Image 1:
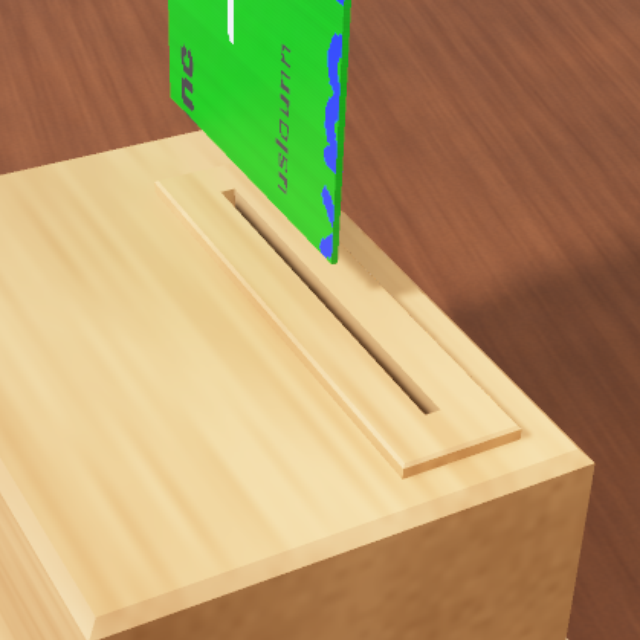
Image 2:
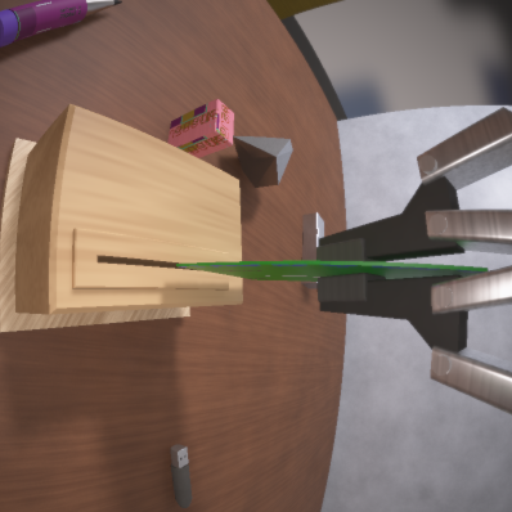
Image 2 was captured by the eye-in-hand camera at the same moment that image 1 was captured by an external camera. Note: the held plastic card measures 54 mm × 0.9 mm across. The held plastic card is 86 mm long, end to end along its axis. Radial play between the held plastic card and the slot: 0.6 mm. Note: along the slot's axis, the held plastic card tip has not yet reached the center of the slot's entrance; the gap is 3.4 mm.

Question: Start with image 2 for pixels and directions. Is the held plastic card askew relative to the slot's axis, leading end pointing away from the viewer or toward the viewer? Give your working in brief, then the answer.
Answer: If it were straight, the held plastic card would be seen about 54° from end-on
It's seen about 57° from end-on
Its tail end leans 57 - 54 = 3° away from the viewer, so its leading end points toward the viewer
Final answer: Toward
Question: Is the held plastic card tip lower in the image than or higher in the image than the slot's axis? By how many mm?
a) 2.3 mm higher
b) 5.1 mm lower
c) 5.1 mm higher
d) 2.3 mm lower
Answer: b
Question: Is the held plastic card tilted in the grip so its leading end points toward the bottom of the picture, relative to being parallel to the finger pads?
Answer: No
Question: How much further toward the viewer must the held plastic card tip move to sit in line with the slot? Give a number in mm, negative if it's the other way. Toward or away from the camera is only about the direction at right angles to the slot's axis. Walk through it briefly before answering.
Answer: Image 2: leading end at (222, 273), slot at (169, 264)
Image 1: leading end at (246, 174), slot at (321, 291)
Let g be the gap along the axis, d the offset away from image 2's camera, and s the offset downward in image 2
s ≈ 5.1 mm
In image 2 it looks 19.8 mm out along the axis: 0.7 g + 0.72 d - 0.03 s = 19.8
In image 1 it looks -10.2 mm across the axis (right is positive): -0.59 d + 0.81 s = -10.2
Solving: g = 3.5 mm, d = 24.3 mm
Final answer: 24.3
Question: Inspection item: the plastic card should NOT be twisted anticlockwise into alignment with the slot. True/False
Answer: False
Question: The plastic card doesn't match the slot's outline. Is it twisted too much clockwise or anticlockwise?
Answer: clockwise
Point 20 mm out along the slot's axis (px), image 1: (322, 148)
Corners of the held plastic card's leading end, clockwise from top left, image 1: (173, 102), (179, 101), (332, 259), (326, 260)
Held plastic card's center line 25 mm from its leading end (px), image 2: (282, 273)
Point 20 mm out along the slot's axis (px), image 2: (217, 258)
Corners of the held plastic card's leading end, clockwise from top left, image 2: (178, 264), (252, 277), (252, 279), (178, 266)
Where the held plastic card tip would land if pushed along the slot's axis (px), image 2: (215, 273)
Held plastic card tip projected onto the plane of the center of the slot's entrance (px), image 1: (247, 196)
